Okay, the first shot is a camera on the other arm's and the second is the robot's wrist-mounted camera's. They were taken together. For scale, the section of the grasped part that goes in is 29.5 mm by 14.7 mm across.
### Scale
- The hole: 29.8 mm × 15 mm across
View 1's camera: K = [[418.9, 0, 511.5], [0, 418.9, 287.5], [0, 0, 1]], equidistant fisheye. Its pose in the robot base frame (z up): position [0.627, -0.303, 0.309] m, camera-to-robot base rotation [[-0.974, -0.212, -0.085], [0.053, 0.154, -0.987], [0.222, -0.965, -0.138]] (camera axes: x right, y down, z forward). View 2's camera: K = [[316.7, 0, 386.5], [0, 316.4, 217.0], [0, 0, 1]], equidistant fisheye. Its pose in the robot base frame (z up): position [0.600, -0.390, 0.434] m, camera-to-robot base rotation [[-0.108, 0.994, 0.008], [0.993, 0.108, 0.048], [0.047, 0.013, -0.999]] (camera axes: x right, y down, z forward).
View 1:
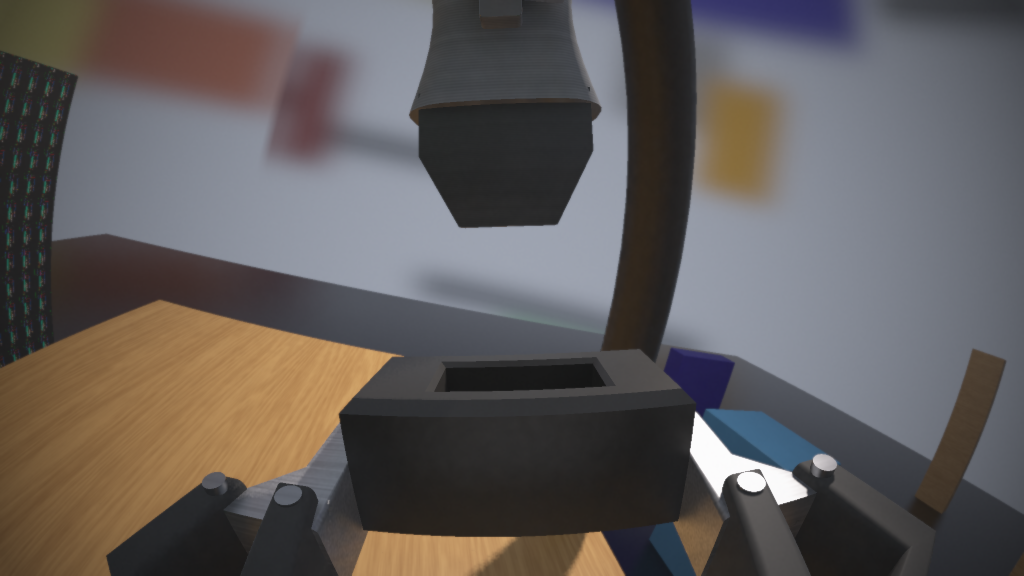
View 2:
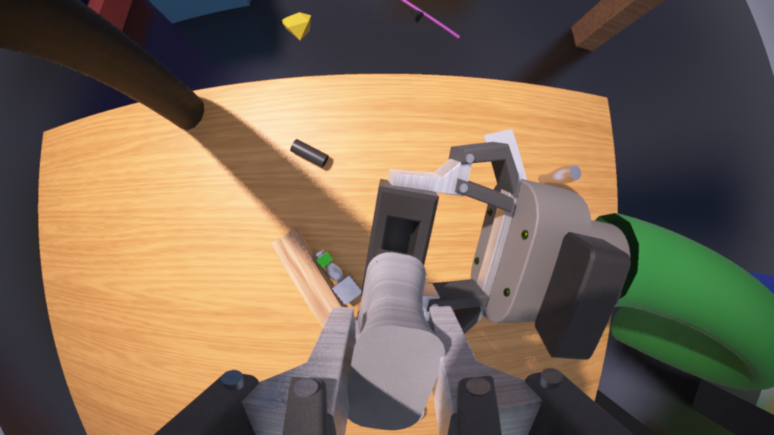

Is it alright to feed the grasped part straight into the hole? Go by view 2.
Not yet. Move the grasped part 3.9 mm right. Then guide it straight in.
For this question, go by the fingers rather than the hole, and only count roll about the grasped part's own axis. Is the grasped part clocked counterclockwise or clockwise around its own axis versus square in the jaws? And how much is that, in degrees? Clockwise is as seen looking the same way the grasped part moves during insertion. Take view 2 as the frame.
clockwise, 11 deg
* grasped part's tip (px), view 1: (508, 226)
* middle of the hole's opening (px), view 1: (519, 373)
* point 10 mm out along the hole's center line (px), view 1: (518, 320)
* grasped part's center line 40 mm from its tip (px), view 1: (502, 26)
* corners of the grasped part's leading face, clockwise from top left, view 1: (459, 227), (557, 224), (553, 225), (465, 228)
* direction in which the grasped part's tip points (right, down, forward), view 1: [0.03, 0.99, 0.13]
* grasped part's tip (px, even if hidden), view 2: (390, 274)
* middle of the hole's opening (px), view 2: (398, 249)
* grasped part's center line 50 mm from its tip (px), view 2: (390, 355)
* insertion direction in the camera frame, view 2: [0.01, -0.26, 0.97]
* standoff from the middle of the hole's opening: 26.8 mm
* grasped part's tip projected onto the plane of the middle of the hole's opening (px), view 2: (390, 250)
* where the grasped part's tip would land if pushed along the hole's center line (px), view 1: (513, 367)
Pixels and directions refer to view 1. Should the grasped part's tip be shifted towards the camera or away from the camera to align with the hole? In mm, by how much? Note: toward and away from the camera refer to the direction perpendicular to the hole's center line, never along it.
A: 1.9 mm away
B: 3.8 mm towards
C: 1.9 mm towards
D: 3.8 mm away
B
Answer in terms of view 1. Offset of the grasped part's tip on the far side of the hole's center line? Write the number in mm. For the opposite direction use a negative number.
+3.8
